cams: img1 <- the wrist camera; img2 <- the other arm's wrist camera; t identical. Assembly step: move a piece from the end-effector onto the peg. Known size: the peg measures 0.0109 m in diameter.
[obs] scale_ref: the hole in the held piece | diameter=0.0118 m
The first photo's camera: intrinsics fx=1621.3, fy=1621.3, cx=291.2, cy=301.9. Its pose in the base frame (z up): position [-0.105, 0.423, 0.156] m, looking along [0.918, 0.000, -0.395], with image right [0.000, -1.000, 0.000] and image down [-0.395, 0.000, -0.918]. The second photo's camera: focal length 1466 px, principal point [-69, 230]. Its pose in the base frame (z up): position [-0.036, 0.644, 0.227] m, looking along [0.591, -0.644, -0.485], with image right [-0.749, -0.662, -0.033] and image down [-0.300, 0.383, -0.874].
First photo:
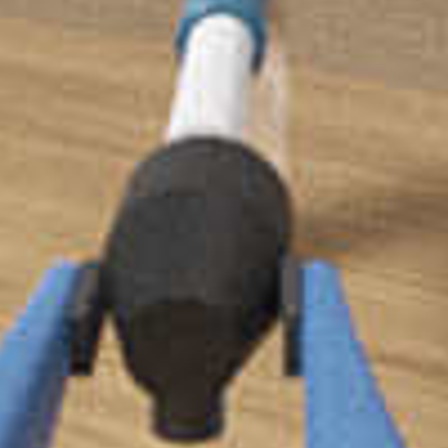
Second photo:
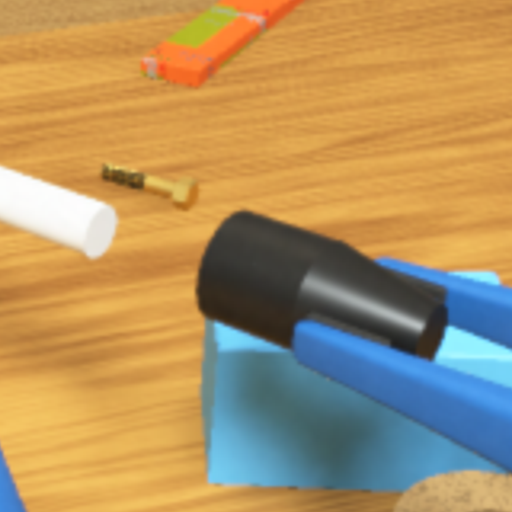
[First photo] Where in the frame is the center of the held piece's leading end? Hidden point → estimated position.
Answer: [207, 218]
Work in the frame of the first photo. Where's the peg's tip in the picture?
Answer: [203, 160]
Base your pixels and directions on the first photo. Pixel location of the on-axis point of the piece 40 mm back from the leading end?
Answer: [181, 350]
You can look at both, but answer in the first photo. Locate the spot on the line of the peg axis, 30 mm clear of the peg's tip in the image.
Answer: [191, 237]
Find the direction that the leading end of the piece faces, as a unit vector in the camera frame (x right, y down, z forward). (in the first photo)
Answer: [0.02, -0.38, 0.92]
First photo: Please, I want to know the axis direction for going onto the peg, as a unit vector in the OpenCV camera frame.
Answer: [0.00, -0.40, 0.92]
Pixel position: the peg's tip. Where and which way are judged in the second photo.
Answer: [100, 231]
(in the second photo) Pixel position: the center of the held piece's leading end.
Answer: [227, 264]
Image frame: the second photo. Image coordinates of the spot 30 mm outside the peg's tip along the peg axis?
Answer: [232, 280]
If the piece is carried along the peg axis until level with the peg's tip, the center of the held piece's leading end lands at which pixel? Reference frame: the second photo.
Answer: [106, 220]
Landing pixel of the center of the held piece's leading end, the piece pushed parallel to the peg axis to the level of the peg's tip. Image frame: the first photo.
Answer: [216, 148]
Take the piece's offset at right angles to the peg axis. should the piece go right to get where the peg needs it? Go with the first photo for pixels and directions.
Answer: no
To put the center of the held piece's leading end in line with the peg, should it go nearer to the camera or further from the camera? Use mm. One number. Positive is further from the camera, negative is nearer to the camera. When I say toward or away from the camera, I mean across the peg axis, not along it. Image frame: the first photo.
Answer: 1.9
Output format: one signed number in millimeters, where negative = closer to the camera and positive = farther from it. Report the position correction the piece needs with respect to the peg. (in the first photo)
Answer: 1.9
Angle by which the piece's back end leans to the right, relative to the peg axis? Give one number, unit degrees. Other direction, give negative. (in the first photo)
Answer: -1.1
